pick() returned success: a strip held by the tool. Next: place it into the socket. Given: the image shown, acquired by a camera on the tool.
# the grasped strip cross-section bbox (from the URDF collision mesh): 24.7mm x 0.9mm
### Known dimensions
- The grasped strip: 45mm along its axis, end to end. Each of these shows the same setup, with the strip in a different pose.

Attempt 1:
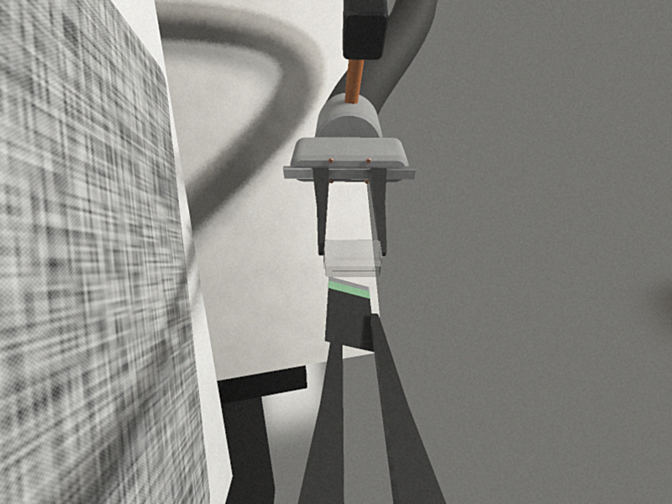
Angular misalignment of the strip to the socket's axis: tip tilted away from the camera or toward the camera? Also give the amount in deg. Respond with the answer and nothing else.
away, 11°
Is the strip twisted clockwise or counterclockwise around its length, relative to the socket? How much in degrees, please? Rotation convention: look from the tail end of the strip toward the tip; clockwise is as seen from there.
clockwise, 19°
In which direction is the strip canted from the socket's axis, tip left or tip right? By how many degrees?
0°
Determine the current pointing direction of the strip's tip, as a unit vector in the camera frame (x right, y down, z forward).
[0.00, -0.54, 0.84]

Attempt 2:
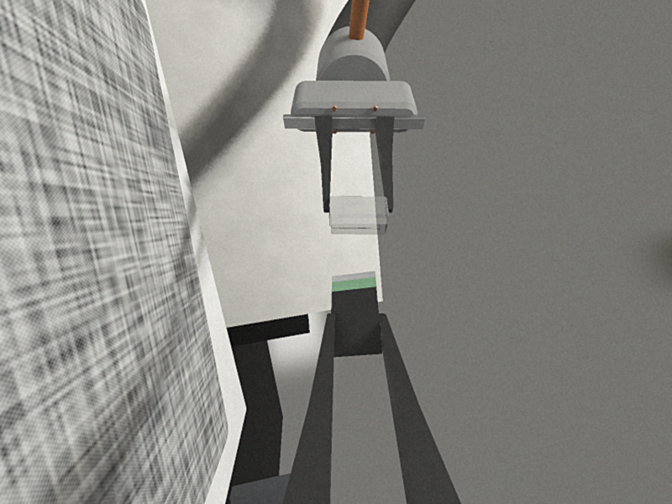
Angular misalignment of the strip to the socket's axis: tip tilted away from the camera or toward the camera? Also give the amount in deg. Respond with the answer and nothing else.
away, 2°
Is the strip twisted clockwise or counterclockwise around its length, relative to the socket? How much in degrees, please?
counterclockwise, 13°
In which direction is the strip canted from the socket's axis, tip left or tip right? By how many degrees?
0°
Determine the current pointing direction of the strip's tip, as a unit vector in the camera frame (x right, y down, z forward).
[0.00, -0.78, 0.62]

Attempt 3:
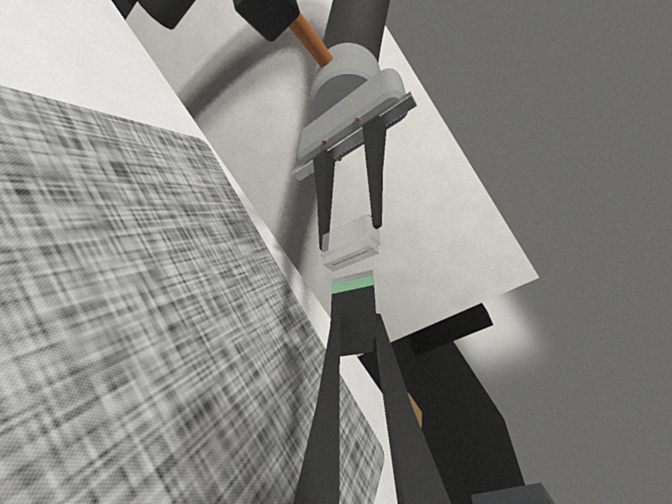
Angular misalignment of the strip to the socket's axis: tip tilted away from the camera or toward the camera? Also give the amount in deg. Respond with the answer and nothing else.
away, 4°
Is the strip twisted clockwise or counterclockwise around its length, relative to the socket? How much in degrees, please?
clockwise, 14°
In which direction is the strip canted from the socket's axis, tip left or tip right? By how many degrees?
0°
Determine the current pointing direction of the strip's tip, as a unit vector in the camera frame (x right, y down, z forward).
[0.01, -0.76, 0.65]

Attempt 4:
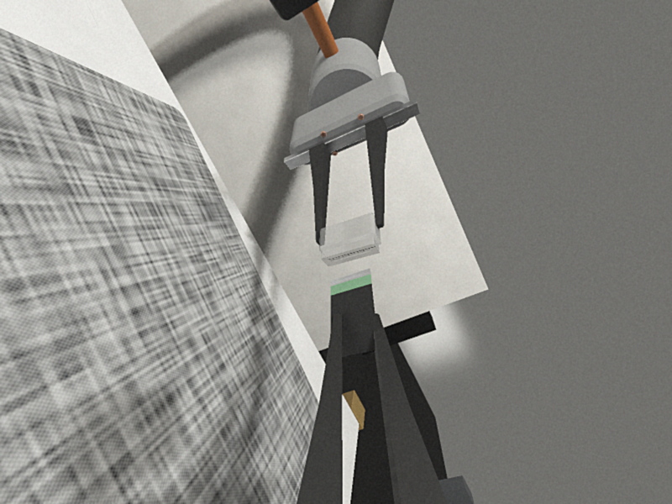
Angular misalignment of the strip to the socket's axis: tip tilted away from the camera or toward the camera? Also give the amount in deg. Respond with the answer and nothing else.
away, 5°
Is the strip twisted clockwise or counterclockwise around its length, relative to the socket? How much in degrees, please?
counterclockwise, 1°
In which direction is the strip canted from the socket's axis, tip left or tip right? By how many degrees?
left, 1°
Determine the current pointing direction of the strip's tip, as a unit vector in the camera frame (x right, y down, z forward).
[-0.02, -0.75, 0.66]

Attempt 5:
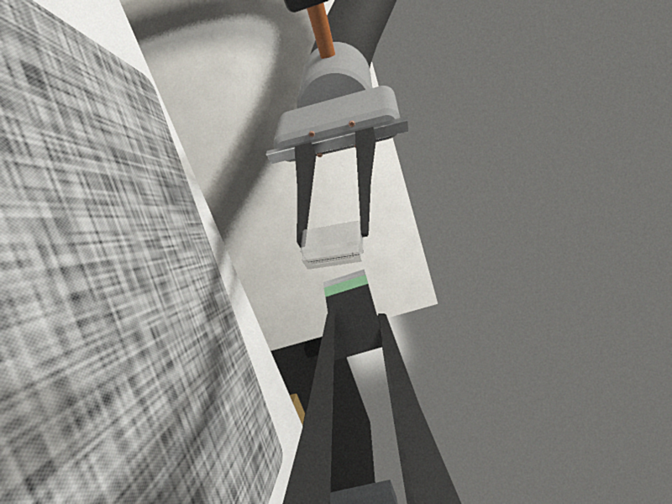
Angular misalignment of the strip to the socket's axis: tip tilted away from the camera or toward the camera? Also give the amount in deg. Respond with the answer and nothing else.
away, 6°
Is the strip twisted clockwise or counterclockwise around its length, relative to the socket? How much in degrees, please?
counterclockwise, 1°
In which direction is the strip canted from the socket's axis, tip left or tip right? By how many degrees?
left, 9°
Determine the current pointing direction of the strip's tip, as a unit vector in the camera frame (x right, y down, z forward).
[-0.16, -0.72, 0.67]

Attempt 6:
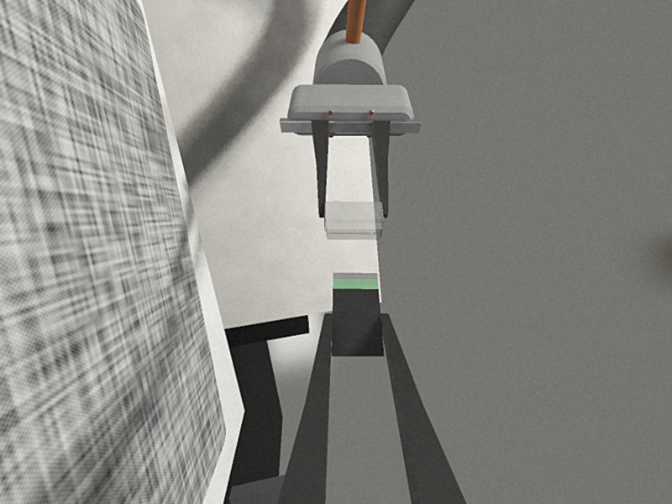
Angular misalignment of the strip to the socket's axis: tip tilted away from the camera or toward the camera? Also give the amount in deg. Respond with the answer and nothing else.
0°
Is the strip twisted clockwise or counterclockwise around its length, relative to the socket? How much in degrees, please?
0°
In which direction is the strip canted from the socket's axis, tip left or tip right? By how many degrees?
0°
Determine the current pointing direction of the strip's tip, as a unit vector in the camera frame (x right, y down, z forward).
[0.00, -0.81, 0.59]

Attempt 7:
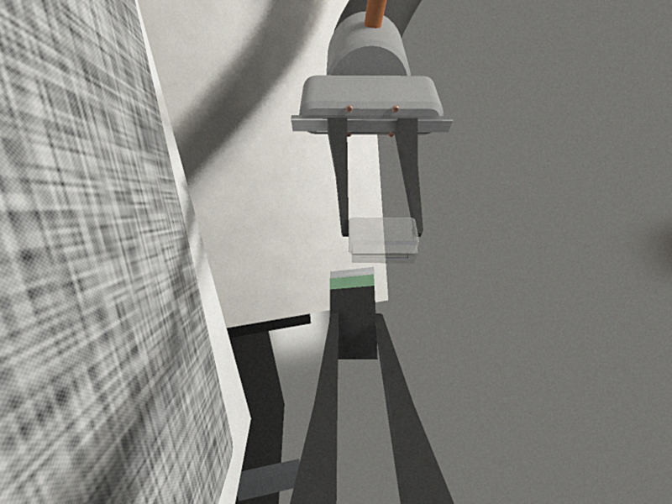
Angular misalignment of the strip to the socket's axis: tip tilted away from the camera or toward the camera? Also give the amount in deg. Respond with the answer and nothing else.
toward, 13°
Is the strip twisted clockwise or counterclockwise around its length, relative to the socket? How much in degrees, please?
counterclockwise, 21°
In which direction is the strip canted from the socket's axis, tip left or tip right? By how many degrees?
right, 1°
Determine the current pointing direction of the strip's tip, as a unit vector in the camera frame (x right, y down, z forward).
[0.00, -0.93, 0.36]

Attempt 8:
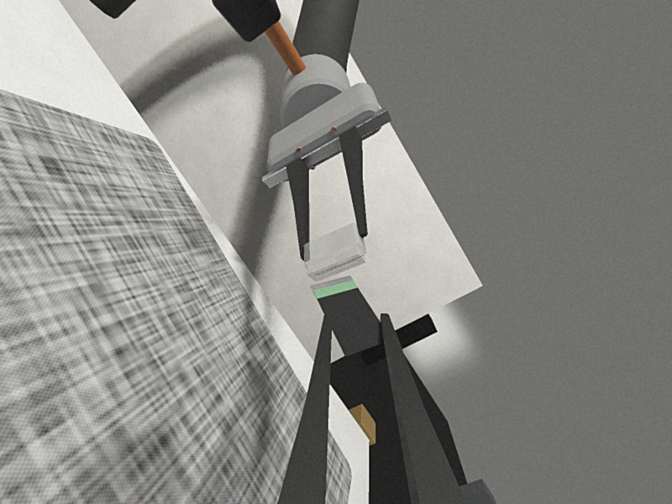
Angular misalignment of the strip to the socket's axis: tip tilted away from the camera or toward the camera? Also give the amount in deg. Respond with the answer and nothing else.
away, 8°
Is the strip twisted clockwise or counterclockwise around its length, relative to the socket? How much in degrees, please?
clockwise, 39°
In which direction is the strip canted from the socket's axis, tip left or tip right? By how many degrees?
left, 19°
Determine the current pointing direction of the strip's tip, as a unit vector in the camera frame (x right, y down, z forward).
[-0.42, -0.61, 0.67]
